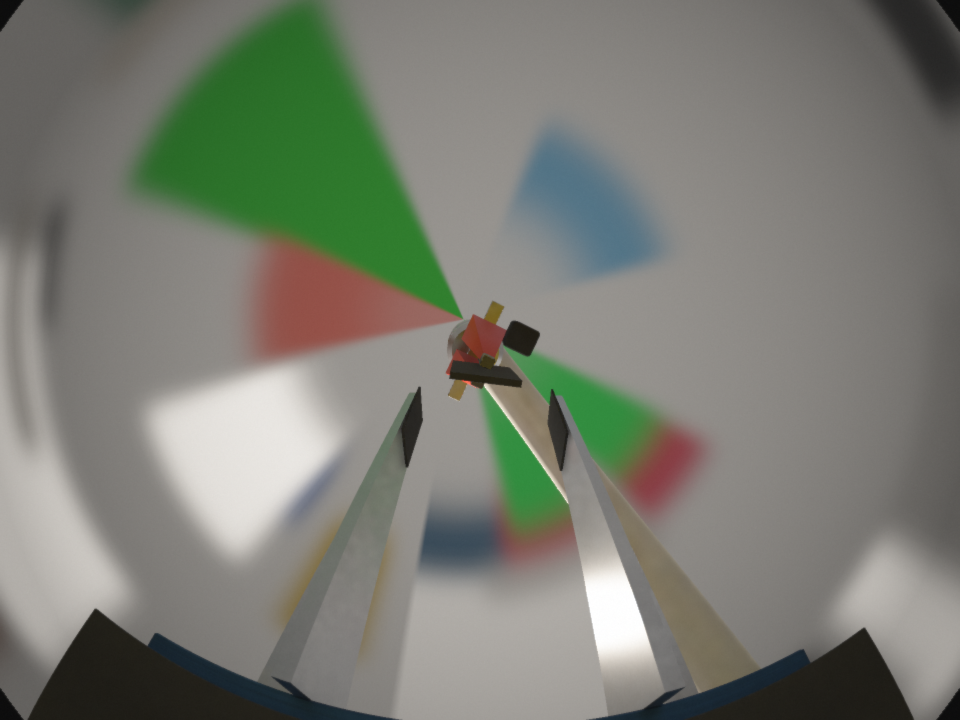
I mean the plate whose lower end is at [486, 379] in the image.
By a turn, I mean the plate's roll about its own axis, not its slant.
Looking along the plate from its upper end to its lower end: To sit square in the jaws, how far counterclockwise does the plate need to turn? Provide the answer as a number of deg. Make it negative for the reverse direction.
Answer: 18
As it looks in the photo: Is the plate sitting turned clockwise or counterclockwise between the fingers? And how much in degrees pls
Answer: counterclockwise, 18°
